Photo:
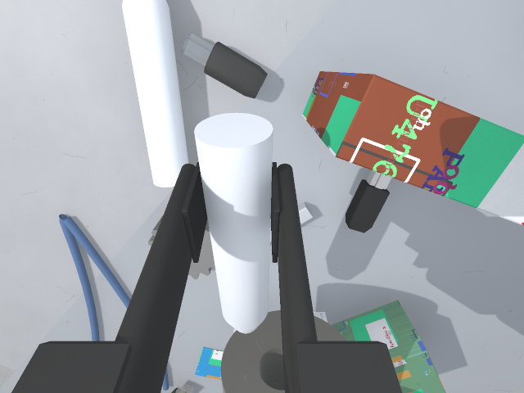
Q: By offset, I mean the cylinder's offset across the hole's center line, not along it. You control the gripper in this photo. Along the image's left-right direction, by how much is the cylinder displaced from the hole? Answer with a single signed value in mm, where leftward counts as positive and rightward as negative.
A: +18 mm
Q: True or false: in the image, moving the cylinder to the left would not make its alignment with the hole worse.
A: False
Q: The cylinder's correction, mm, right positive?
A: 18 mm
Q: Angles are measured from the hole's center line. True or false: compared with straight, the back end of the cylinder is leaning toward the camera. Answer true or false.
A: true
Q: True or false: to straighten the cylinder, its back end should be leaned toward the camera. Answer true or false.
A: false
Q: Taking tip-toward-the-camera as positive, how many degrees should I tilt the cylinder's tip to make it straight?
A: 15 degrees
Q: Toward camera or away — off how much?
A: 14 mm away from the camera.
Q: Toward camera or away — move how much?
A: 14 mm toward the camera.
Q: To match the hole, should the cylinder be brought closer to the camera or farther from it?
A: Closer
